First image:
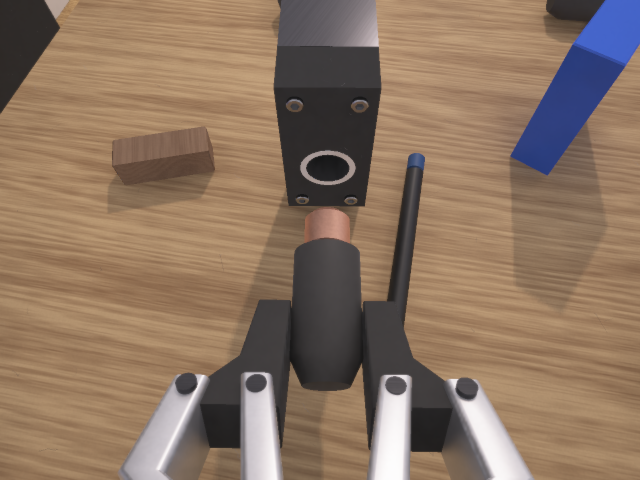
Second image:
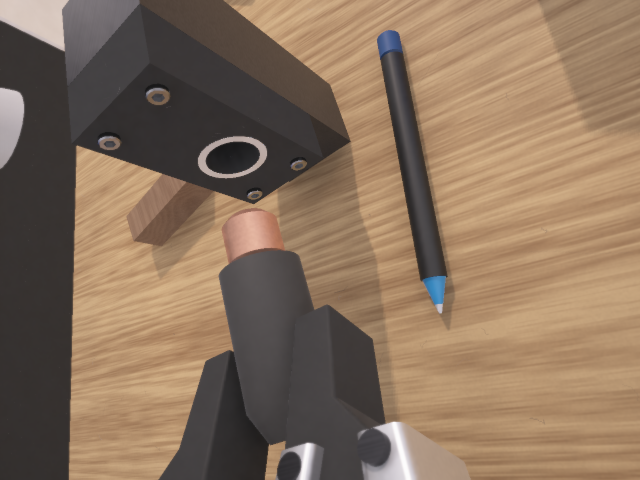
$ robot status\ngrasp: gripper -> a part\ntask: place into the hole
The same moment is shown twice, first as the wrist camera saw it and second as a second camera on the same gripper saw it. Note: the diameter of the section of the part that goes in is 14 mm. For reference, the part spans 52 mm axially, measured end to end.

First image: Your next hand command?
It's lined up and straight, so slide it straight in.
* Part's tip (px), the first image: (327, 215)
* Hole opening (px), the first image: (327, 168)
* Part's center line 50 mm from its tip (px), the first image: (326, 377)
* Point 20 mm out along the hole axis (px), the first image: (327, 219)
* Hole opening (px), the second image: (233, 158)
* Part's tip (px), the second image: (247, 218)
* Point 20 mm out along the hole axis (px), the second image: (248, 223)
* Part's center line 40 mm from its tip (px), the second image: (286, 377)
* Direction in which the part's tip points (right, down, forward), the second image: [-0.27, -0.89, 0.38]
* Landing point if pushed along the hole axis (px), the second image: (233, 158)
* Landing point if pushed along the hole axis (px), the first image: (327, 169)
